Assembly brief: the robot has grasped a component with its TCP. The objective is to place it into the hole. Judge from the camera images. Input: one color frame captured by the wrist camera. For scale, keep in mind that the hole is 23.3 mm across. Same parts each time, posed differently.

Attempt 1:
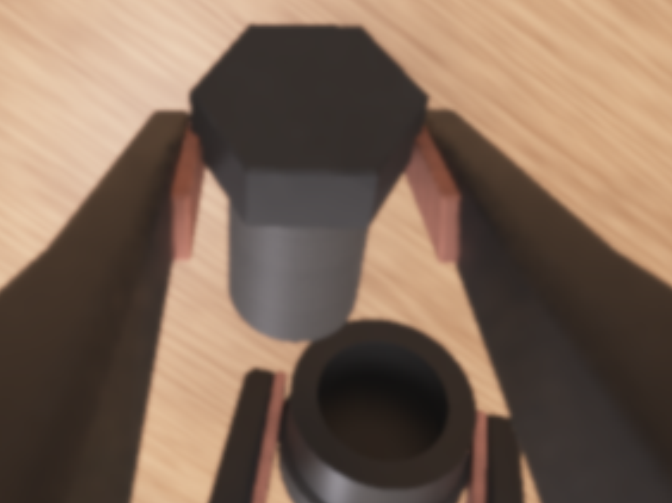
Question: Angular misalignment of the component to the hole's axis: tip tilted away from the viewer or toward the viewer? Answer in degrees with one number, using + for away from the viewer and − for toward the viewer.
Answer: 2.1
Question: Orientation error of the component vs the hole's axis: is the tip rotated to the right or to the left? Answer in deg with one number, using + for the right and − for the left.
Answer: -0.5
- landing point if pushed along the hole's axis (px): (285, 374)

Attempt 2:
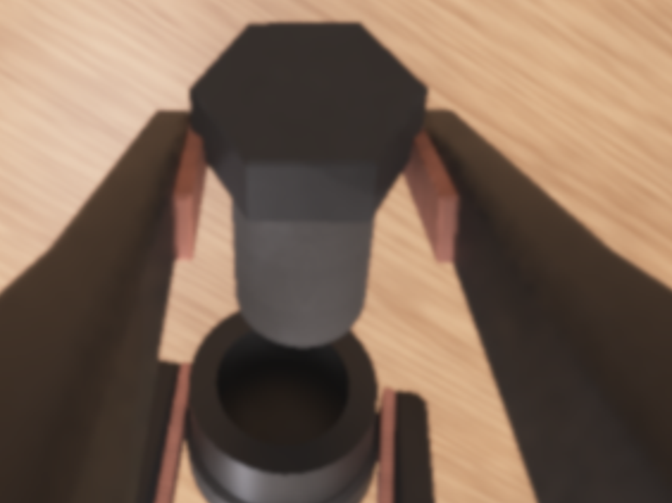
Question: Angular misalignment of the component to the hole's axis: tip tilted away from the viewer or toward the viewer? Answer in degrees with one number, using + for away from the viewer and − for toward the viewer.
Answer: 0.0
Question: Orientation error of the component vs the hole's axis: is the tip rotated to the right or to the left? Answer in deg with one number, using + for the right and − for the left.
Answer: 0.0
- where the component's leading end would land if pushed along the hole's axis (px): (297, 361)

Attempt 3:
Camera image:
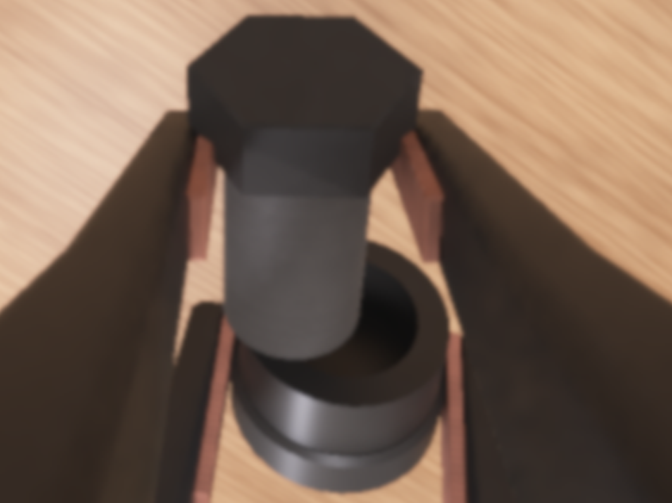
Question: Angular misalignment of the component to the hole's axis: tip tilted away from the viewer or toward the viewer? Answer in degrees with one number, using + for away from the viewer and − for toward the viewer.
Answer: -5.7
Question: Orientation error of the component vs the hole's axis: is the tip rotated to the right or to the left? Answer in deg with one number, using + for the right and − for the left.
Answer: 1.3
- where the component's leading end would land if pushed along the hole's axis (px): (289, 316)

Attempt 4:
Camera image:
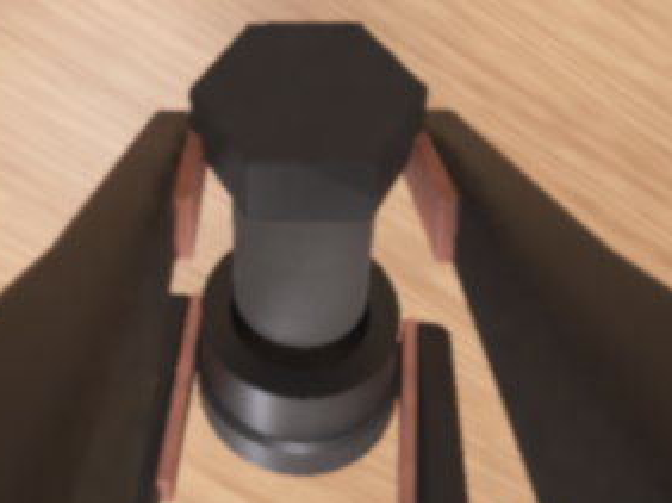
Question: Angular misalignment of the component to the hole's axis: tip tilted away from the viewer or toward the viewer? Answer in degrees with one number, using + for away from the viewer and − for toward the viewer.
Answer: 0.0
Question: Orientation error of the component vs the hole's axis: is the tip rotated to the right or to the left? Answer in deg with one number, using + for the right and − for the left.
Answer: 0.0
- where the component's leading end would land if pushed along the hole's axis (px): (299, 307)

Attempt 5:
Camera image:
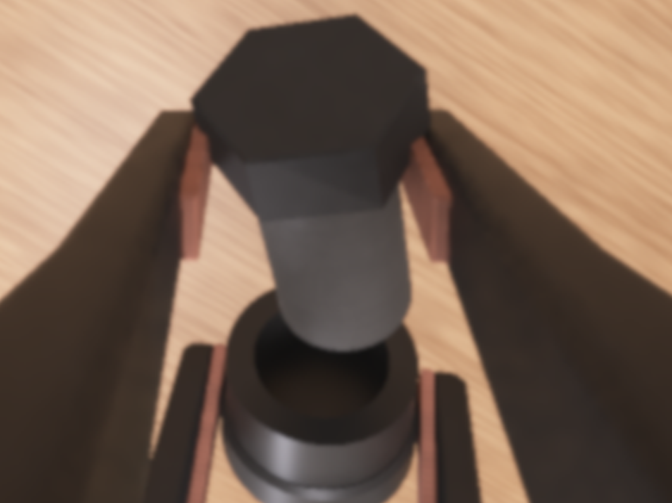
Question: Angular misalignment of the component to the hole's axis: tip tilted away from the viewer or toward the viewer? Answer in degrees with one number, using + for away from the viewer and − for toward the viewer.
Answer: 1.9
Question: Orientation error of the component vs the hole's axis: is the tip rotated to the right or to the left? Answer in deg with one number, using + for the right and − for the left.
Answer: 9.3
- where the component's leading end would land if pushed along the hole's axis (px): (339, 356)

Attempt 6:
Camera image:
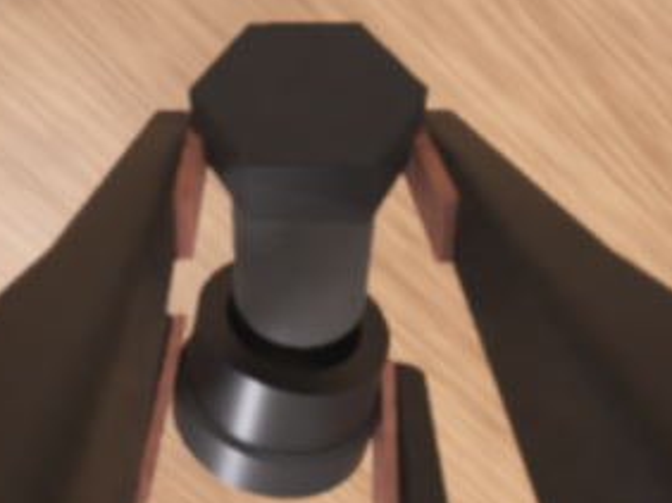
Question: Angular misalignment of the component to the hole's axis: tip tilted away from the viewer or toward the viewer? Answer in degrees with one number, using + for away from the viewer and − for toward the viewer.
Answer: 15.4
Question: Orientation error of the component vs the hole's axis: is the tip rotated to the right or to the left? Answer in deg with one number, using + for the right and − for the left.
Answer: 6.8
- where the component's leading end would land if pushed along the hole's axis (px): (289, 329)

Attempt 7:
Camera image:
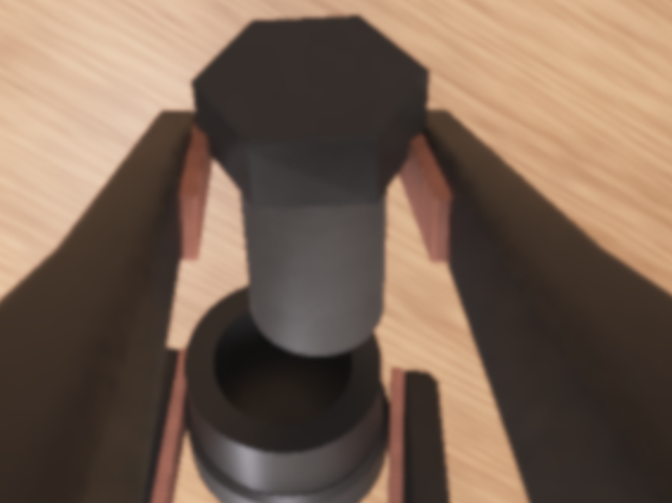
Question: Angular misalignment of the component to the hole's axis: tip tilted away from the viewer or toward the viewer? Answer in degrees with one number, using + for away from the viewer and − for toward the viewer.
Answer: -3.8
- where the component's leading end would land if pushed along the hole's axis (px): (318, 348)

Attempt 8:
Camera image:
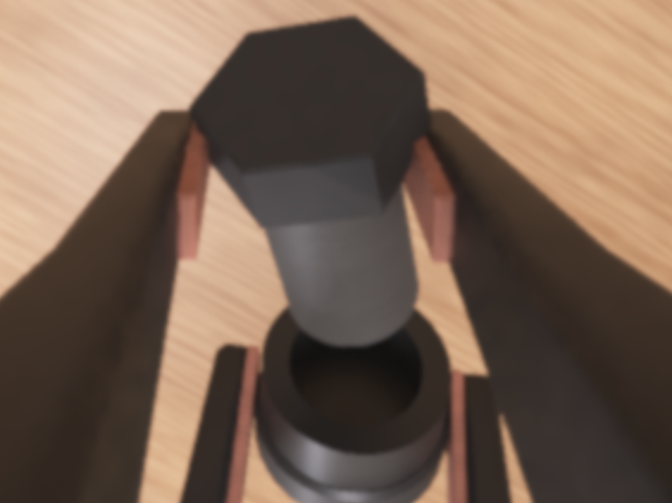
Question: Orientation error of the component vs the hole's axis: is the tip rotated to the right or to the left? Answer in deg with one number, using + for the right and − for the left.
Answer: 11.3
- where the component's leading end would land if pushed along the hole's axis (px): (344, 359)
